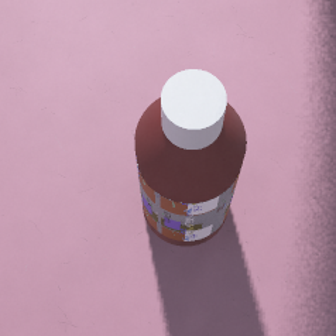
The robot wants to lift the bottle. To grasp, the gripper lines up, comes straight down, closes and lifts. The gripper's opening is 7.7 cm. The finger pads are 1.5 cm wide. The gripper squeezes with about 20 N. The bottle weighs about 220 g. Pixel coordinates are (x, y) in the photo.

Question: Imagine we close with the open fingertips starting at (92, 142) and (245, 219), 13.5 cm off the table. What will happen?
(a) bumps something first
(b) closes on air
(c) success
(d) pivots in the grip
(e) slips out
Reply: b
